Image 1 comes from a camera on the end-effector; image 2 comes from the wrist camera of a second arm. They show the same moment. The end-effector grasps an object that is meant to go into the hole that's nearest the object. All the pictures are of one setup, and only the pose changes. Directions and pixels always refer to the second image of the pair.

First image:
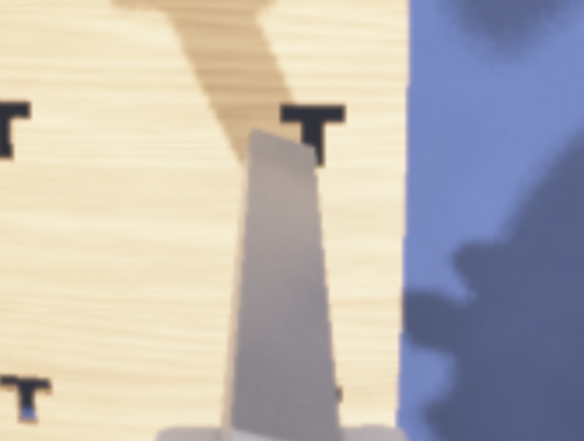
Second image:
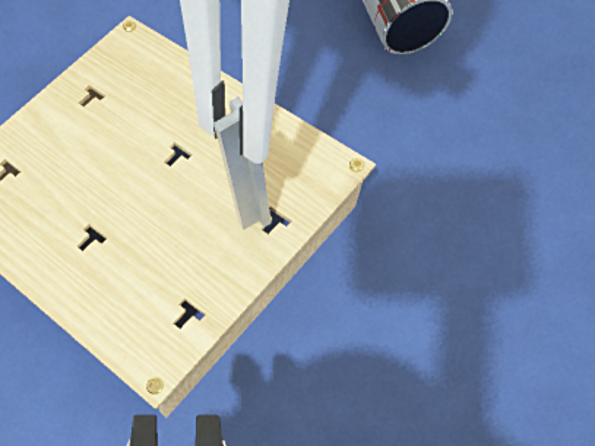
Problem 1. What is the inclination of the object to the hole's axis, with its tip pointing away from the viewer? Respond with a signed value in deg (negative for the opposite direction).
7

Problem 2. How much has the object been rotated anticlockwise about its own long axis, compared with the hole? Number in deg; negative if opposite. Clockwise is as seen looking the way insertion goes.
-20
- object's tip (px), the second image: (252, 220)
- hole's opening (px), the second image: (273, 222)
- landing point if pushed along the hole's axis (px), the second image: (252, 221)
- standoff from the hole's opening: 0.9 mm

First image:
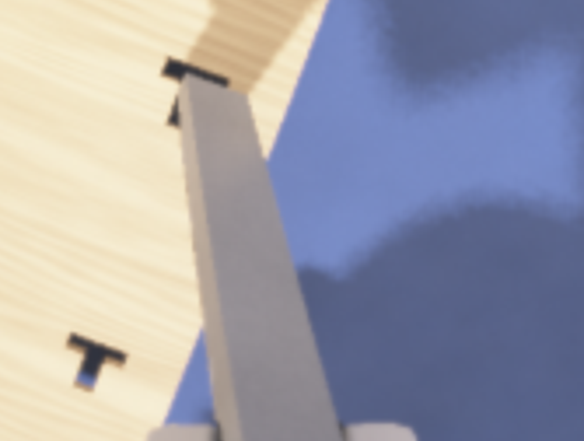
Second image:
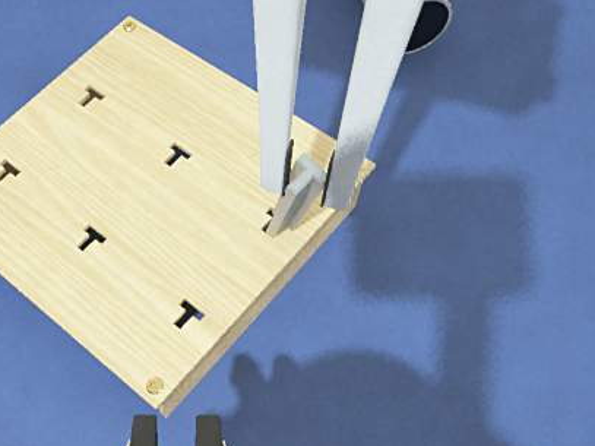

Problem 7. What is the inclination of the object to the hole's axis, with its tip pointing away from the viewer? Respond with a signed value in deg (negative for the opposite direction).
20

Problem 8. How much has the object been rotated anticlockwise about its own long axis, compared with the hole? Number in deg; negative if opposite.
-4
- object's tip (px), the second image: (278, 225)
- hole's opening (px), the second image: (273, 222)
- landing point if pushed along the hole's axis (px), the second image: (278, 227)
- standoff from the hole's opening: 1.5 mm
